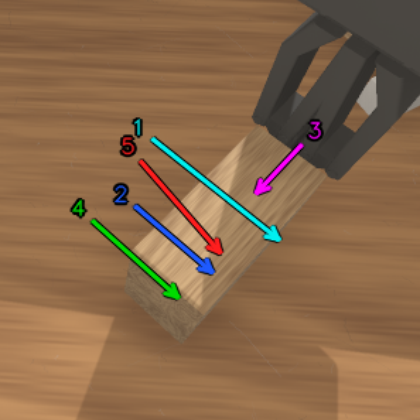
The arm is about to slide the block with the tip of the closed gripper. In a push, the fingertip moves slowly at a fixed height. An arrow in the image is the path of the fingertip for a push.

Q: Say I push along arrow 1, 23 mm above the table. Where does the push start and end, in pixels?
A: From (153, 139) to (278, 239)

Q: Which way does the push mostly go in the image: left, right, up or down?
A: right

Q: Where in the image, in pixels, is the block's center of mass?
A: (217, 238)

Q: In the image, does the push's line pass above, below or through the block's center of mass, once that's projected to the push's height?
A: Above it

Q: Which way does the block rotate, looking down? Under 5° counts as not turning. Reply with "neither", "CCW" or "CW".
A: CW
